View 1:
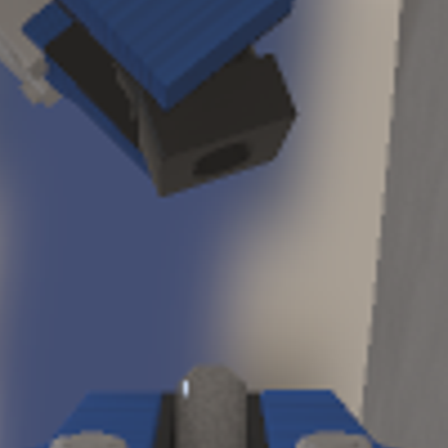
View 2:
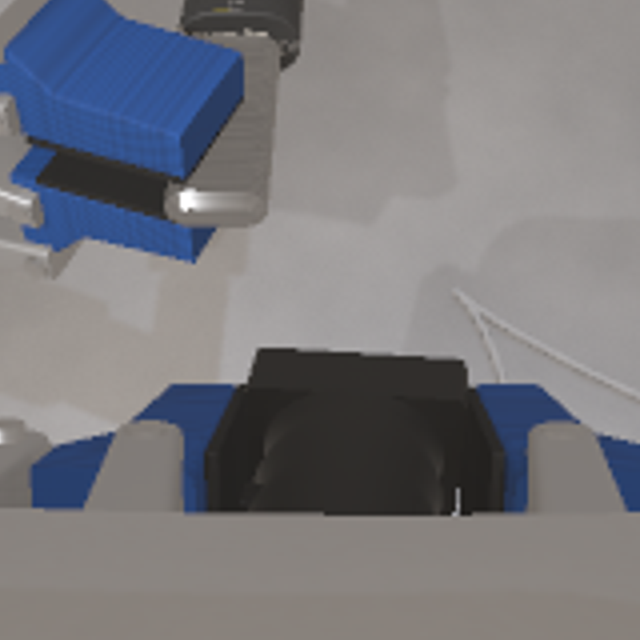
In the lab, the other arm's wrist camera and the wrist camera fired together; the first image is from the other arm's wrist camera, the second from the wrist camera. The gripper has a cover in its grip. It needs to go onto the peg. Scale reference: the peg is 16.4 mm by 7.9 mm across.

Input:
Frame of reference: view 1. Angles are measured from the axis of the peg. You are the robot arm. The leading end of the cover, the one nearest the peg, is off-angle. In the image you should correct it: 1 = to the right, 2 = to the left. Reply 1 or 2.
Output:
2

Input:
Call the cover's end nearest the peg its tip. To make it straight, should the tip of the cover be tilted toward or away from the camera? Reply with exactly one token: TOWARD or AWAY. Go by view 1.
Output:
TOWARD

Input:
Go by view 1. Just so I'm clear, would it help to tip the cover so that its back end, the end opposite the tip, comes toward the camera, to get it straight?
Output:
No

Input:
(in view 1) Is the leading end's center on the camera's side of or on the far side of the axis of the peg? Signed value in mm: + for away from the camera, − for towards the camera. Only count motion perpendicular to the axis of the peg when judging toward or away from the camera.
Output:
22.5

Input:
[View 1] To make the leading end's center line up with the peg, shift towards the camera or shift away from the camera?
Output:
towards

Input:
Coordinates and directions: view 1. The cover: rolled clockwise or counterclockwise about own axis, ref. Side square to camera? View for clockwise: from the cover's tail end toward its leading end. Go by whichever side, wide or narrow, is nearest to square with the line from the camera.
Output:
counterclockwise

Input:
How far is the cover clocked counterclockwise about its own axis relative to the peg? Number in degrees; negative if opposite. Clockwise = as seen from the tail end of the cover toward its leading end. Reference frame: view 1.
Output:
3

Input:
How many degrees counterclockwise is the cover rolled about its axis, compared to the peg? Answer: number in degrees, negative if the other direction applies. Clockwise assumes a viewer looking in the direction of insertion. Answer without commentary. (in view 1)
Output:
3
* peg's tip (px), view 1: (211, 371)
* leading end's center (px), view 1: (223, 159)
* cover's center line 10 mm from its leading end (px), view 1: (200, 96)
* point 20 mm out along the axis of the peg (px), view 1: (210, 208)
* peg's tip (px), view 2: (214, 218)
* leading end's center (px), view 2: (359, 411)
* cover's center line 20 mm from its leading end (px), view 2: (345, 510)
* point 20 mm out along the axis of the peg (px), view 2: (202, 319)
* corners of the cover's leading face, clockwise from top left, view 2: (255, 345), (467, 358), (456, 472), (260, 458)
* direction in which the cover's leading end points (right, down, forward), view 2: [0.11, -0.56, 0.82]
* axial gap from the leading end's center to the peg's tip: 33.6 mm
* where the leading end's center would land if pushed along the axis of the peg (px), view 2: (359, 230)
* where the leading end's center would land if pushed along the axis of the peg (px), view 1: (225, 391)

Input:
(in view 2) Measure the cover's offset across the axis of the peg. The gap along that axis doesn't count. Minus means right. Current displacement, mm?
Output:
-22.6 mm

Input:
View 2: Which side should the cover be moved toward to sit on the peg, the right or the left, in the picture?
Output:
left
